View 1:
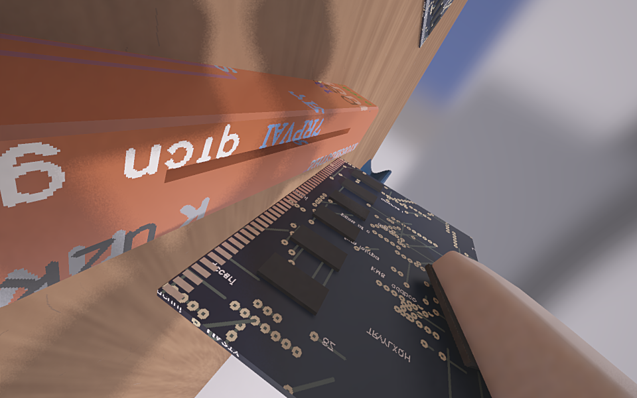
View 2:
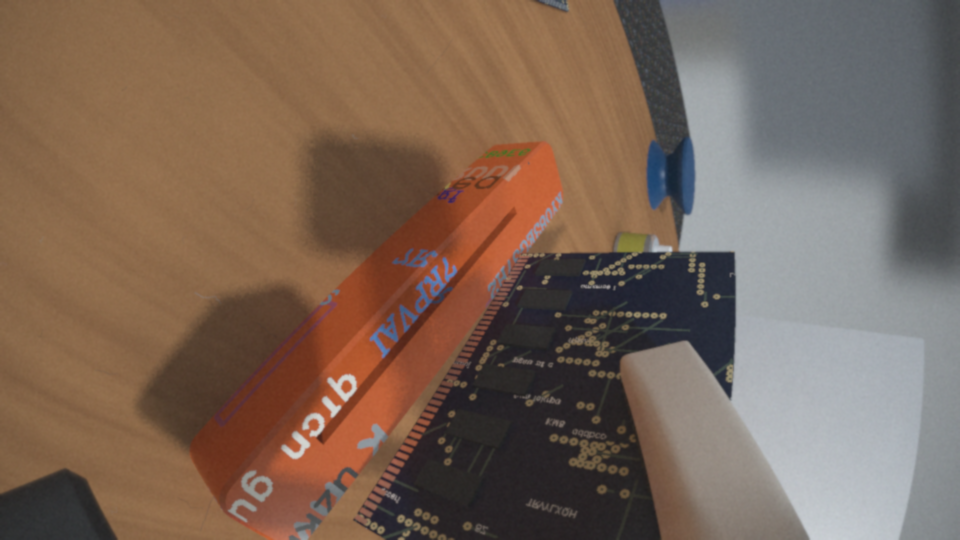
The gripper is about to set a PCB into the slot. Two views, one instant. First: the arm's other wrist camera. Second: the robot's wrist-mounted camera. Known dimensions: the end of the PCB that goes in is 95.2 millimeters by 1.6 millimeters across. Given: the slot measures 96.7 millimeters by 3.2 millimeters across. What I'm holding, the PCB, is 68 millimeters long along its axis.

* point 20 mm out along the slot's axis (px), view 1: [345, 178]
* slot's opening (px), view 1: [299, 143]
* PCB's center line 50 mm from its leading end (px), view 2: [645, 392]
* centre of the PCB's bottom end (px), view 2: [453, 365]
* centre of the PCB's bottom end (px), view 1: [291, 192]
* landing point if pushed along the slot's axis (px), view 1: [268, 174]
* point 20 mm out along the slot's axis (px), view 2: [494, 316]
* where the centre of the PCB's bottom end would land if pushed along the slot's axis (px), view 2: [426, 356]
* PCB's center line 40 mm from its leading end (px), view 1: [402, 264]

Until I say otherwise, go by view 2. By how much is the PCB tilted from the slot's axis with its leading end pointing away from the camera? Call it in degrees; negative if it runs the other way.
-1

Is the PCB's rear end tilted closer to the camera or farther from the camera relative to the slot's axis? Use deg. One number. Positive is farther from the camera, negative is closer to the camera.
1
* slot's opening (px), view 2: [435, 304]

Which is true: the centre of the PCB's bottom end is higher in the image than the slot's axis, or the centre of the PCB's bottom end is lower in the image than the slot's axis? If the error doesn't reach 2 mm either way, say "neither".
lower

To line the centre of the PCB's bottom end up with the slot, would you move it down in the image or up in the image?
up

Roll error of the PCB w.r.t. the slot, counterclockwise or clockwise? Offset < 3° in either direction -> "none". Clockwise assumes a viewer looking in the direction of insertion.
none
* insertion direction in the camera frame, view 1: [-0.77, -0.61, 0.19]

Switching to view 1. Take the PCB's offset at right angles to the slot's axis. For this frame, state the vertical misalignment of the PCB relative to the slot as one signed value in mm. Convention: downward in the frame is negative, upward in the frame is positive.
-14.2 mm

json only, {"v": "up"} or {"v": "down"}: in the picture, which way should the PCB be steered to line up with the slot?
{"v": "up"}
